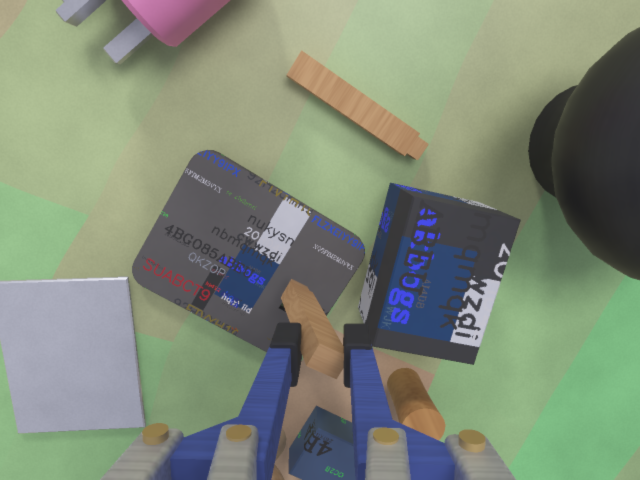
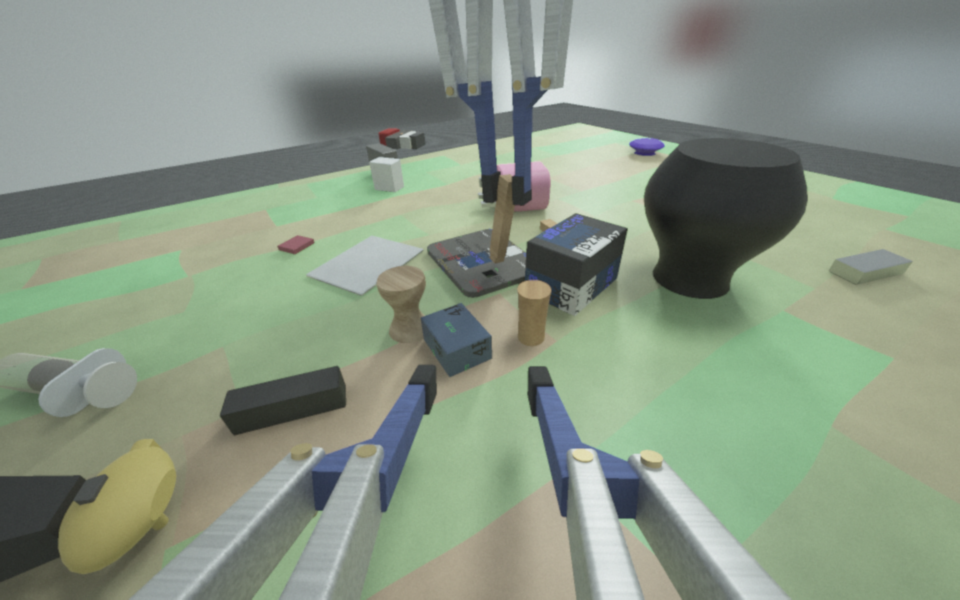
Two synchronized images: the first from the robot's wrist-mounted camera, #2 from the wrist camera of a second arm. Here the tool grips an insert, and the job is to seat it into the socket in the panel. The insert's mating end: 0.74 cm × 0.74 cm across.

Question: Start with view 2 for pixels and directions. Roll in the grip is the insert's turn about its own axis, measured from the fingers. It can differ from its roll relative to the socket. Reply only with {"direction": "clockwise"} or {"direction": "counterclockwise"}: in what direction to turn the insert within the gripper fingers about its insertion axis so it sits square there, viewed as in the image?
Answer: {"direction": "counterclockwise"}
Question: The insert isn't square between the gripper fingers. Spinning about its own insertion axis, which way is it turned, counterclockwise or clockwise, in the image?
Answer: clockwise
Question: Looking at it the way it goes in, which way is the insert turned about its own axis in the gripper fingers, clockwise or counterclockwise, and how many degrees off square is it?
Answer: 31.0° clockwise
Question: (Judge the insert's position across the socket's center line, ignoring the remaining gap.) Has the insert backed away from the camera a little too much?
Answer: Yes
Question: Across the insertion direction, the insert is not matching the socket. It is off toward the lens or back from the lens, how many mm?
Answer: Back from the lens, 7 mm.
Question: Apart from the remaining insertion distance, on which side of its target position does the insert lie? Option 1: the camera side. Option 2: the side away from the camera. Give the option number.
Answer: 2
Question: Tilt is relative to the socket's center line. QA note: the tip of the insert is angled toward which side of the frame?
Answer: Left
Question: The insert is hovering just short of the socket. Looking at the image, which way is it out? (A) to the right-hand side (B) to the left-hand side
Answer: A
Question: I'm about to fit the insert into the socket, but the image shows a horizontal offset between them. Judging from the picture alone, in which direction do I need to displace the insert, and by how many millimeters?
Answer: Left, 5 mm.
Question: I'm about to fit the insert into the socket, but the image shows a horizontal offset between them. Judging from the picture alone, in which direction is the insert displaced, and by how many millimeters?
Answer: Right, 5 mm.
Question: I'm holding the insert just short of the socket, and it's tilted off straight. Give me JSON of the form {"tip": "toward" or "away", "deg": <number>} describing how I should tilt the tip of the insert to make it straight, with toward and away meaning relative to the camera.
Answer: {"tip": "toward", "deg": 4.5}
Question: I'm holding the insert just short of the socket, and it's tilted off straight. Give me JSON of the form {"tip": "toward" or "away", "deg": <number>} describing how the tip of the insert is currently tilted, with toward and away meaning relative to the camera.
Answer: {"tip": "away", "deg": 4.5}
